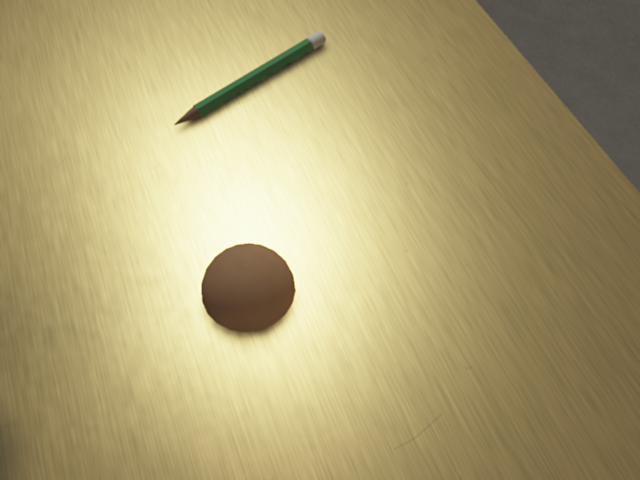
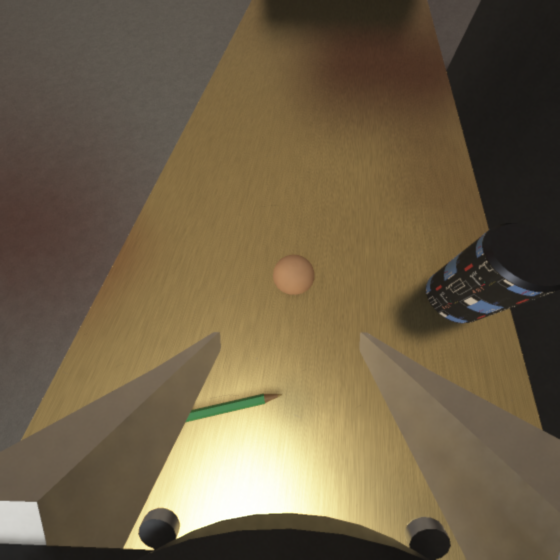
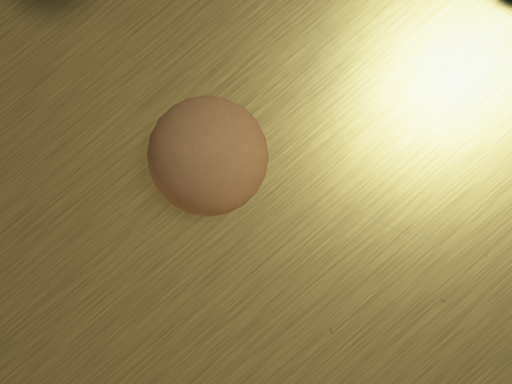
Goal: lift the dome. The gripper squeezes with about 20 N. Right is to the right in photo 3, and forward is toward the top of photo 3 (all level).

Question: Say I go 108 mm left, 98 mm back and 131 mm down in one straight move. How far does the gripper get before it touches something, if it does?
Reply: All the way
